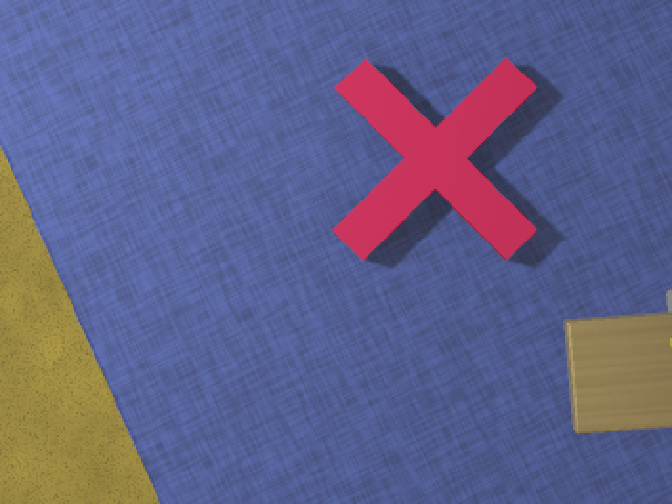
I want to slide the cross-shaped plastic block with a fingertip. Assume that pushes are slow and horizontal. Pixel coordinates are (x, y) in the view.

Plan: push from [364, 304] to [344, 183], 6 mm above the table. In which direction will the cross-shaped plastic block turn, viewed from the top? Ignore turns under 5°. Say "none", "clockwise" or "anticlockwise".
clockwise
